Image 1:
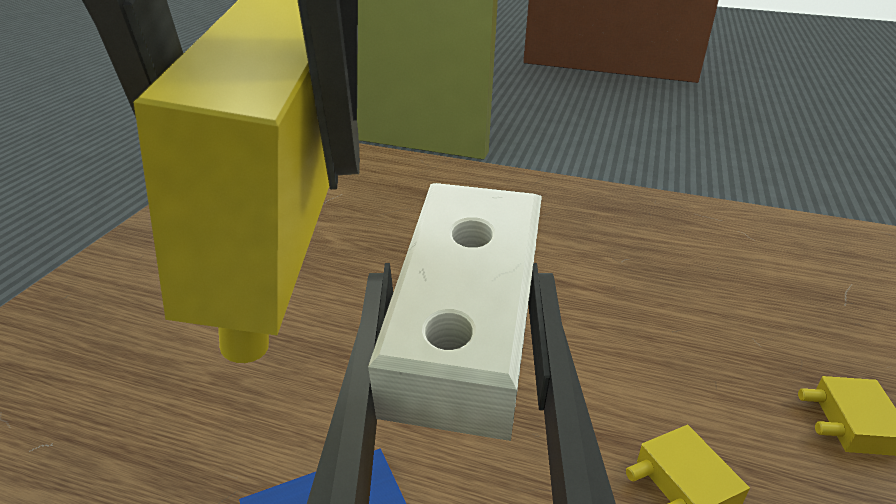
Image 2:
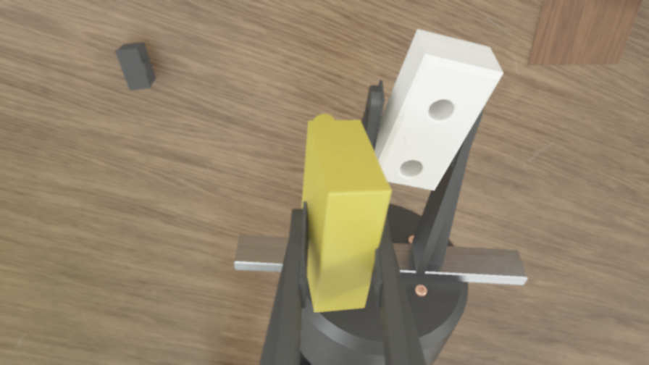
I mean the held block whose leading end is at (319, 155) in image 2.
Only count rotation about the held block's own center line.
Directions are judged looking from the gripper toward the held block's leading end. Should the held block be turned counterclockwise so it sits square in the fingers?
yes
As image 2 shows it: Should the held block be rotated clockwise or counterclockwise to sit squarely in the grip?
counterclockwise
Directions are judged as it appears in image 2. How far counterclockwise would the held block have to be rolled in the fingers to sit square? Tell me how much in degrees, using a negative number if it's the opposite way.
7
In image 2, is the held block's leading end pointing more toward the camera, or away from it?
away
